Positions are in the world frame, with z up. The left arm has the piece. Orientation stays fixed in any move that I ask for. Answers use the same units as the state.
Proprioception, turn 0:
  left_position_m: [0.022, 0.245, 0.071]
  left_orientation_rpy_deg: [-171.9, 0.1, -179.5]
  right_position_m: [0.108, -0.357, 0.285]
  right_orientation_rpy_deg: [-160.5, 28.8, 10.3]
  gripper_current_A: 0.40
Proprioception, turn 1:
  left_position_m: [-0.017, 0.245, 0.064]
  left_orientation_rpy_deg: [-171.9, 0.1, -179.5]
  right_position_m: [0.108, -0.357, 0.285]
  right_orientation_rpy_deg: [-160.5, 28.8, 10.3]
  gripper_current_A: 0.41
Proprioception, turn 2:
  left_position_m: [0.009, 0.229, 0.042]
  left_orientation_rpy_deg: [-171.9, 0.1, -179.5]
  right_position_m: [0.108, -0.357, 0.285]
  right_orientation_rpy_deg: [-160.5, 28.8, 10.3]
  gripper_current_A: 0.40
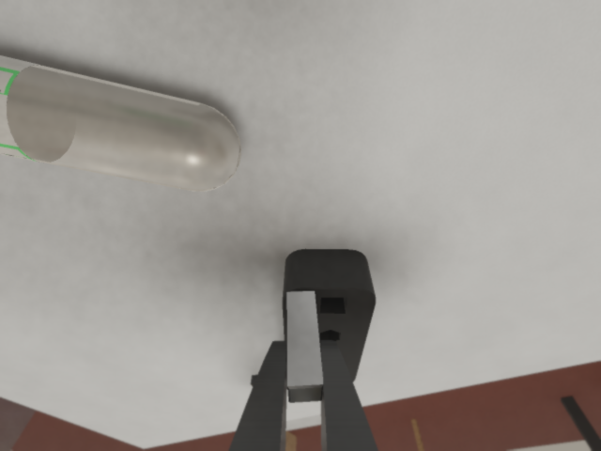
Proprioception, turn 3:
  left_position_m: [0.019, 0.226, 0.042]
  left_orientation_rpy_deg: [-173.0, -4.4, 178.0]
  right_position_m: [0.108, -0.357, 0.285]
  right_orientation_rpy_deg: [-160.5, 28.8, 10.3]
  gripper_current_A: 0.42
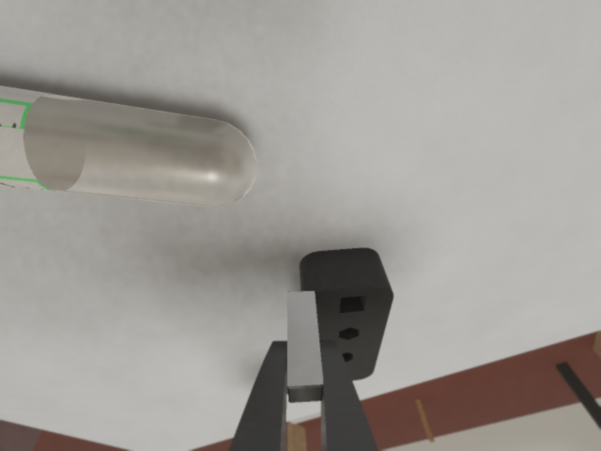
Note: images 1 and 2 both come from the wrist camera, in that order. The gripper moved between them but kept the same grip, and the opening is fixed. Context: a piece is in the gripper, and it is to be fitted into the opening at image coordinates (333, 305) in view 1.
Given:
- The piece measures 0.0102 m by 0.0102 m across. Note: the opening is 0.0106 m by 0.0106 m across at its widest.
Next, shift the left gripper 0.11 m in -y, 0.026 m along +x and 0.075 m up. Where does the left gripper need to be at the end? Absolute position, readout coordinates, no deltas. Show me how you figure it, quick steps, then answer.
Now at [0.019, 0.226, 0.042]
Move by [0.026, -0.110, 0.075]
x: 0.019 + 0.026 = 0.045
y: 0.226 - 0.110 = 0.116
z: 0.042 + 0.075 = 0.117
Answer: [0.045, 0.116, 0.117]

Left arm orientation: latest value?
[-173.0, -4.4, 178.0]
